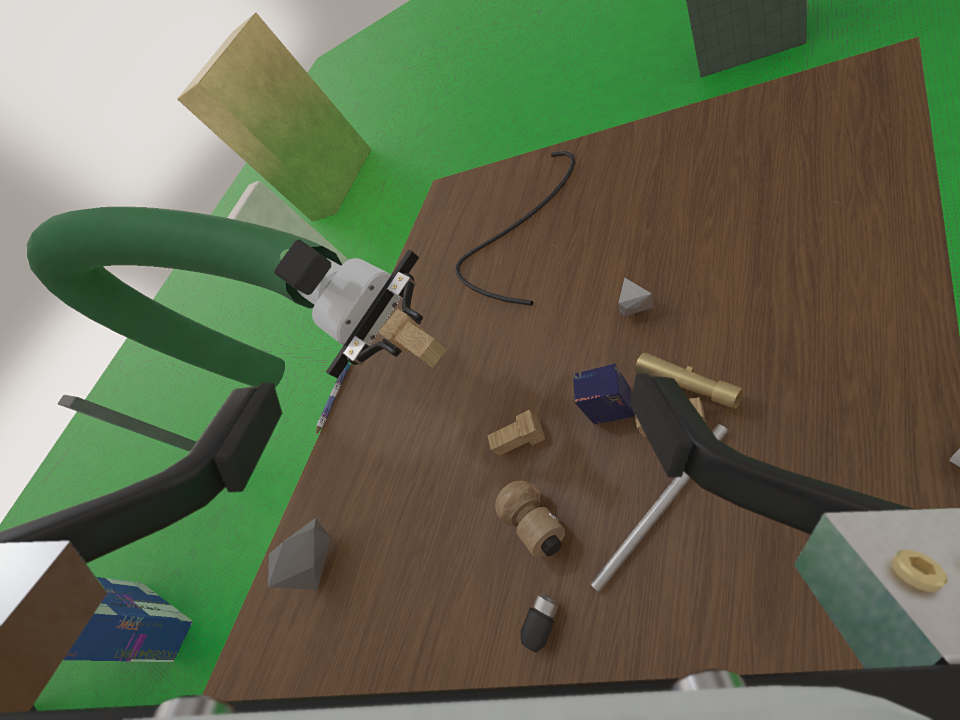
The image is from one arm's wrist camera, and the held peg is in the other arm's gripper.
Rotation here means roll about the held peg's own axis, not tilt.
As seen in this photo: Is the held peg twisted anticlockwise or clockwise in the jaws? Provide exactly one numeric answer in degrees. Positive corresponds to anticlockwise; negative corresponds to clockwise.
-4.4
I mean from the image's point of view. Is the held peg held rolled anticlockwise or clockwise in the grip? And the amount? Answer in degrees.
clockwise, 4.4°
